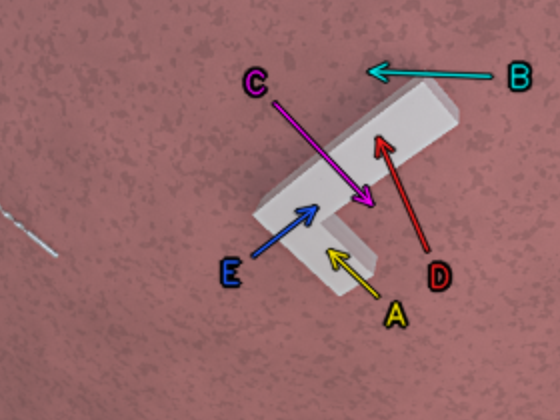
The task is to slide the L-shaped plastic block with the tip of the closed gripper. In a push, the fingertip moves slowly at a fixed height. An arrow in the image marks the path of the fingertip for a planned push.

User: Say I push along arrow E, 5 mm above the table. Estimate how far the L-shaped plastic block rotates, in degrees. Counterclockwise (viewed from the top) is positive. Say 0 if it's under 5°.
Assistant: 0
